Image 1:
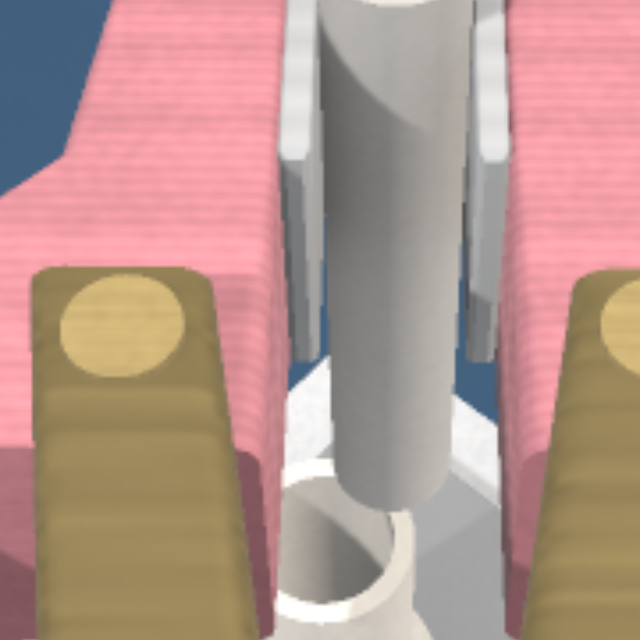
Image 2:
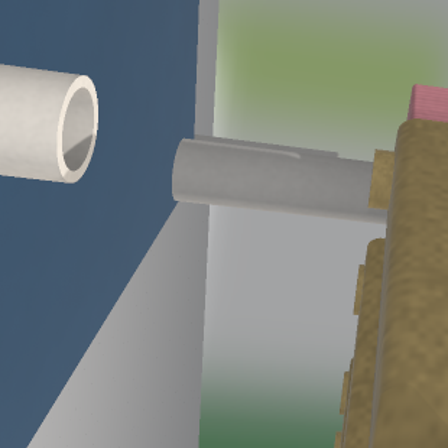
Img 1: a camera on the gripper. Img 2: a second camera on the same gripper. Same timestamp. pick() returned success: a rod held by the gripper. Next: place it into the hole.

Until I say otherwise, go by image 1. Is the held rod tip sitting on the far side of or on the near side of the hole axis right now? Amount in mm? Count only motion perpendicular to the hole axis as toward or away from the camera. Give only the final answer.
0 mm
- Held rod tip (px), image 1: (391, 458)
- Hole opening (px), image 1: (324, 538)
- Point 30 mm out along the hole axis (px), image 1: (312, 260)
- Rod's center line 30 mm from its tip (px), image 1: (394, 140)
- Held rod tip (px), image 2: (180, 169)
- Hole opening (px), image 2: (78, 129)
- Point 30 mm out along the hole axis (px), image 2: (360, 164)
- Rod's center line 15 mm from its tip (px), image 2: (315, 185)
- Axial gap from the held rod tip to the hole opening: 10 mm
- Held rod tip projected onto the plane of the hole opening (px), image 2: (84, 157)
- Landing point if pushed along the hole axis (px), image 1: (390, 541)
